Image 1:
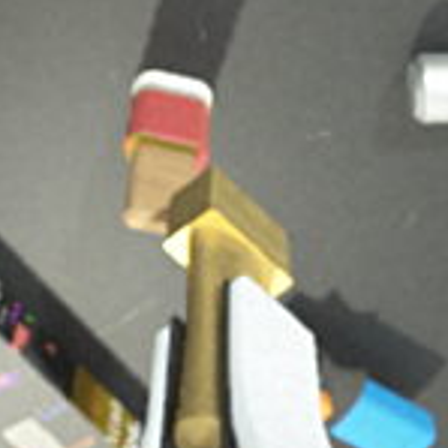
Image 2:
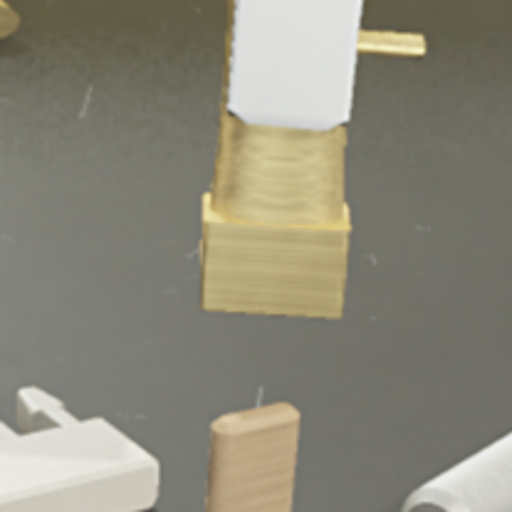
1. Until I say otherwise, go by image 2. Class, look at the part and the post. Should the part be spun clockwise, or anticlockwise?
anticlockwise

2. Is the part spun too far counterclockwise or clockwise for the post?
Clockwise

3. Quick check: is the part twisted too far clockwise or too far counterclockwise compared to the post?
clockwise

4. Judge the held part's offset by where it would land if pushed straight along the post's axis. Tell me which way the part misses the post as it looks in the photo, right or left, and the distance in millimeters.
Right, 0.6 millimeters

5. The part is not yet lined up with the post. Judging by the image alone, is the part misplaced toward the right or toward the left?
Toward the right

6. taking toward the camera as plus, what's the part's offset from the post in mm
-17.5 mm

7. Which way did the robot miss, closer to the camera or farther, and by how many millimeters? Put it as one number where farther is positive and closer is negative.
+17.5 mm

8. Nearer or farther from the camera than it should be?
farther
